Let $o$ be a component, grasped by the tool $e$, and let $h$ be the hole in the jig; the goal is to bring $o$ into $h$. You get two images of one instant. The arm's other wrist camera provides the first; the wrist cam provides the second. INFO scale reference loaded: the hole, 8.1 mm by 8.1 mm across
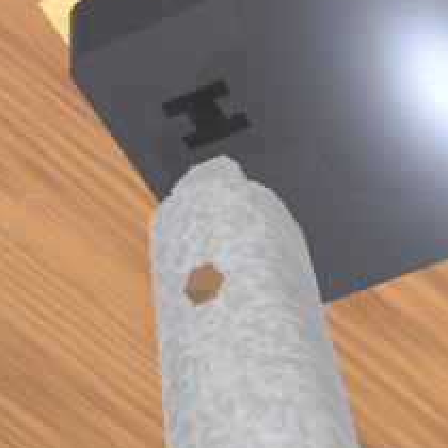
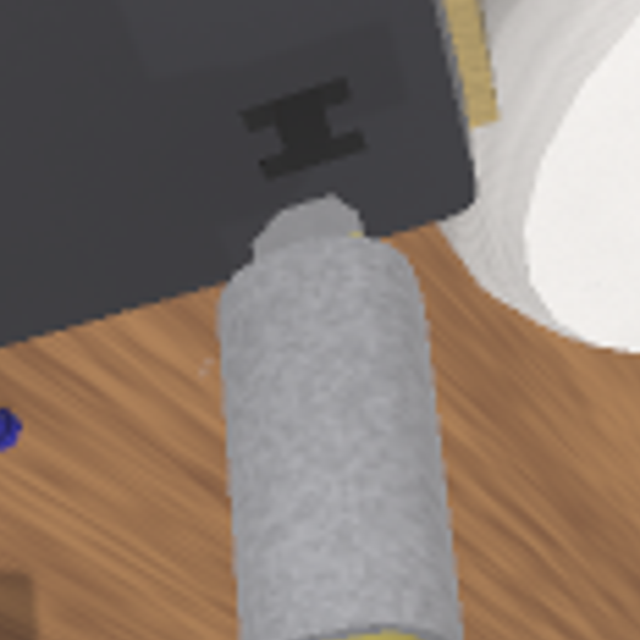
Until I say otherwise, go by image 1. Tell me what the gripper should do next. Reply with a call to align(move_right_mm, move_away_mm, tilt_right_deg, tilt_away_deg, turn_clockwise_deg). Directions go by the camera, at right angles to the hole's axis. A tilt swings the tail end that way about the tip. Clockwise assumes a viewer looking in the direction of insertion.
align(0.0, 0.0, 0, 0, 0)
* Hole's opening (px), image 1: (206, 115)
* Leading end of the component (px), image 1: (215, 172)
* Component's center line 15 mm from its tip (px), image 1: (236, 295)
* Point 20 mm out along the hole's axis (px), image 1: (231, 263)
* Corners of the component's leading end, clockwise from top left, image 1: (191, 167), (224, 154), (239, 177), (207, 190)
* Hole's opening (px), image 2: (304, 130)
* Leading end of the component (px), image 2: (312, 219)
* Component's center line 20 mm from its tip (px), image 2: (333, 442)
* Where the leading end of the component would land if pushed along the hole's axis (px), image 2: (304, 130)
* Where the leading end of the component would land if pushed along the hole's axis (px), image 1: (206, 115)

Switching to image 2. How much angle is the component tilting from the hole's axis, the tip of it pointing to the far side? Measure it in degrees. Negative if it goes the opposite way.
0.0
